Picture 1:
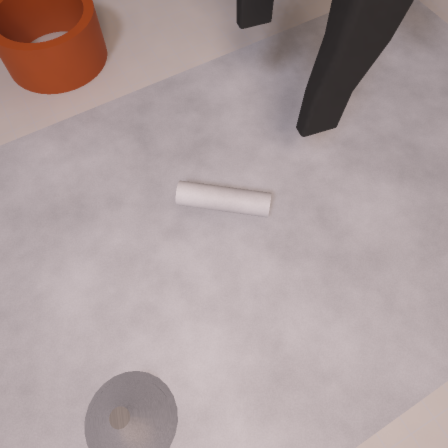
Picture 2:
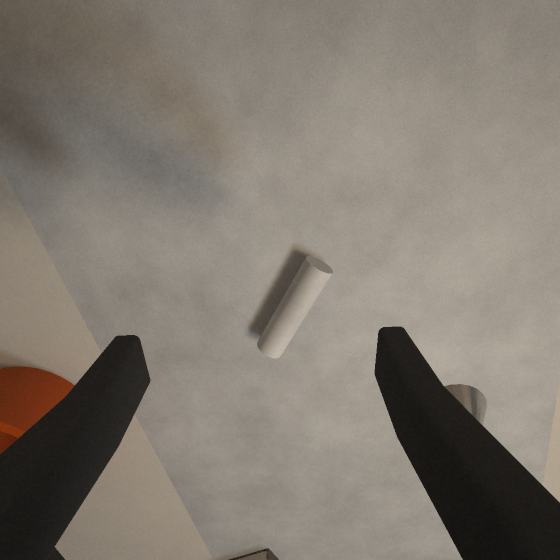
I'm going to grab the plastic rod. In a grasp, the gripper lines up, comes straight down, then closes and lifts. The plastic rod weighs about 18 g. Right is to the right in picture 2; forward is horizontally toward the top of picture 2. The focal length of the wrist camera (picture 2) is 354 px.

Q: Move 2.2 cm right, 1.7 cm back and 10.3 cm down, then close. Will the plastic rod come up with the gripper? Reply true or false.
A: true
